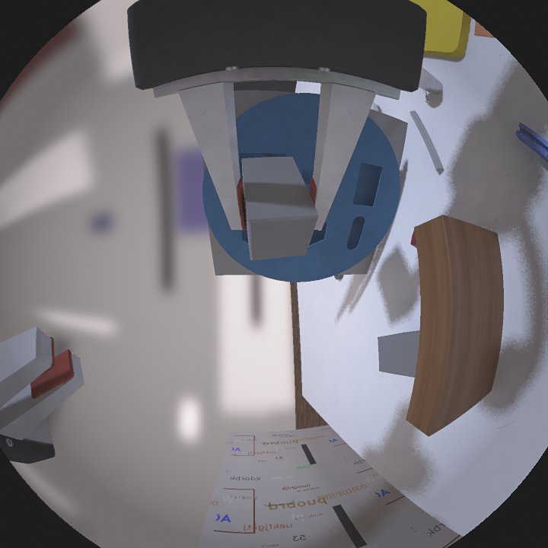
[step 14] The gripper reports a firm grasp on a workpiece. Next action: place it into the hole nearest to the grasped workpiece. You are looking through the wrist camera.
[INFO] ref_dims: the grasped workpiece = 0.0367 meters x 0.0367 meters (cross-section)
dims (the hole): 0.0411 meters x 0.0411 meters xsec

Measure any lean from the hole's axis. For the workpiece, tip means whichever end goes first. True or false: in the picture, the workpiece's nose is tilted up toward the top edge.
True

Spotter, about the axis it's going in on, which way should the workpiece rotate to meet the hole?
Clockwise

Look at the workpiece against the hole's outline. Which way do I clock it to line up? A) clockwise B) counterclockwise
A

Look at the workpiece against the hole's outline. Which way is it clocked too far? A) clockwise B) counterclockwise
B

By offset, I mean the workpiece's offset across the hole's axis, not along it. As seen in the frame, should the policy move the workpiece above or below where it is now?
Below

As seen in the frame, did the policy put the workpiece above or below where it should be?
Above

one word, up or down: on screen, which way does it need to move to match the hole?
down

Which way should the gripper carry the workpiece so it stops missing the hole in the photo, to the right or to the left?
It should carry it to the left.

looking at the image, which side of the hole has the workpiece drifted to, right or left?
right

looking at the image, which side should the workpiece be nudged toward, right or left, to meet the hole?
left

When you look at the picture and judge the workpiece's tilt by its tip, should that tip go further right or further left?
The tip should go further right.

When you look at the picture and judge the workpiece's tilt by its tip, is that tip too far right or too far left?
The tip is too far left.
